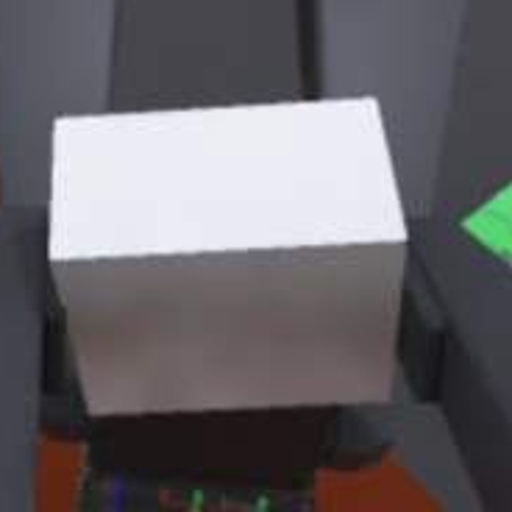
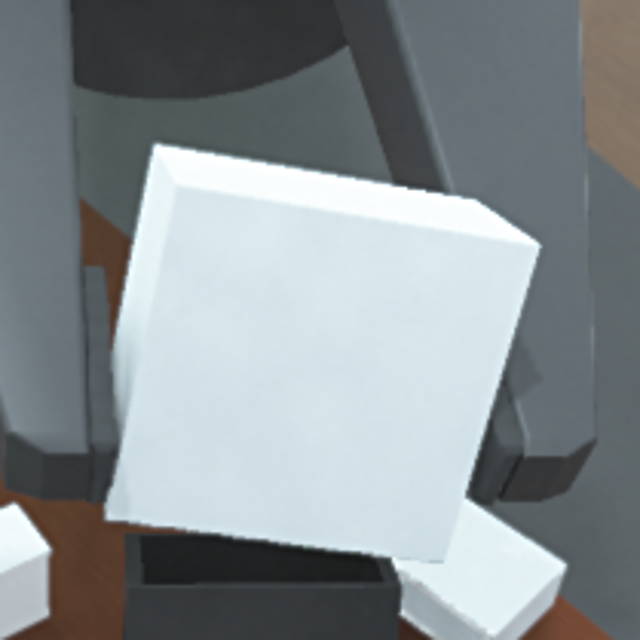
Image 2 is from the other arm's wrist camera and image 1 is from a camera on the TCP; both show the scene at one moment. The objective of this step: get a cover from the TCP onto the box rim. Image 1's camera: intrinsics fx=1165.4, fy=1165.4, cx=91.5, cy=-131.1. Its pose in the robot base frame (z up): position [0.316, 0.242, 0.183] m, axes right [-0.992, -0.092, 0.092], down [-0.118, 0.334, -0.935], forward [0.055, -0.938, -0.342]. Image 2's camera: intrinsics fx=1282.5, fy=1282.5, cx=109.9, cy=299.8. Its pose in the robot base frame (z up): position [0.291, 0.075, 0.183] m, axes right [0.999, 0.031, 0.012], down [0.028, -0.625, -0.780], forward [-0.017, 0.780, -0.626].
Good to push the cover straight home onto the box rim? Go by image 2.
Not yet. Tilt the cover's tail end 10° left and 5° toward the camera, pivoting on its leading end. Turn it 4° clockwise, as seen from its tail end. Shift the cover 1.9 mm toward the camera. Then push it straight on.
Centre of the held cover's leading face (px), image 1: (231, 339)
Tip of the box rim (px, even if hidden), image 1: (227, 345)
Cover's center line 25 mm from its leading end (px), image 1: (220, 192)
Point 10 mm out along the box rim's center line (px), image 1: (241, 289)
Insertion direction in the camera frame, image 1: [-0.07, 0.79, 0.61]
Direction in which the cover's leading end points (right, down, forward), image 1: [0.11, 0.76, 0.64]
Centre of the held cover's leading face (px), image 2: (260, 504)
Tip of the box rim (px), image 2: (258, 559)
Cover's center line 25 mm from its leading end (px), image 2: (331, 222)
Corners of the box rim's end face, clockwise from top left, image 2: (123, 533), (381, 533), (403, 587), (126, 587)
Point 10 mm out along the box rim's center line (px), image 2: (265, 454)
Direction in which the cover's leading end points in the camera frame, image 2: [-0.19, 0.94, 0.30]
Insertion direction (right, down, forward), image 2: [-0.01, 0.93, 0.36]
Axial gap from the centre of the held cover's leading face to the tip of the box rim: 4.2 mm
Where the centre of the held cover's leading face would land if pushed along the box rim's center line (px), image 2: (258, 547)
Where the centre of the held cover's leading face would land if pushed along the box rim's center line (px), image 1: (225, 362)
